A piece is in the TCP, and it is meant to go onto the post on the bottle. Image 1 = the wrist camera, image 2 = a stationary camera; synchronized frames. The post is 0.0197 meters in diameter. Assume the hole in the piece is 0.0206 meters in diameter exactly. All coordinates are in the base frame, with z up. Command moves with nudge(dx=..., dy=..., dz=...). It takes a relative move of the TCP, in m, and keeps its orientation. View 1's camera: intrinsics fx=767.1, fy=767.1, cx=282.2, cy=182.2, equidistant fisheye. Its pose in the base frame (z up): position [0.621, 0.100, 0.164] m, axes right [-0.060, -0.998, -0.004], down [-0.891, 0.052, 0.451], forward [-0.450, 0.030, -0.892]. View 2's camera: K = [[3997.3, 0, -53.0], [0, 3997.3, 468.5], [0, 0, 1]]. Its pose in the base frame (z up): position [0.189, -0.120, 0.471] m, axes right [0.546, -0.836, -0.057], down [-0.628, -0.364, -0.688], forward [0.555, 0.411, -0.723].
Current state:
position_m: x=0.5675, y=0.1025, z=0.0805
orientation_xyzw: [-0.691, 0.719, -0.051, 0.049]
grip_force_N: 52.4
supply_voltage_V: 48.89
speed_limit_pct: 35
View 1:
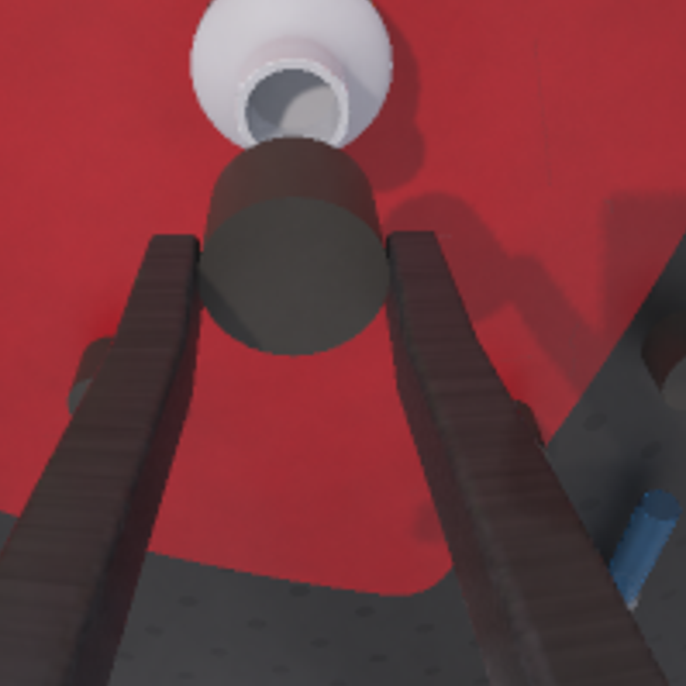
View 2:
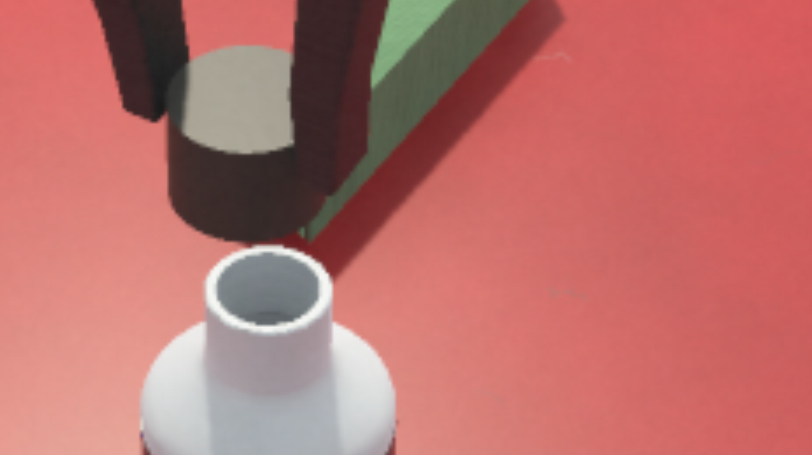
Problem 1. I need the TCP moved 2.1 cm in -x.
nudge(dx=-0.0210, dy=0.0000, dz=0.0000)
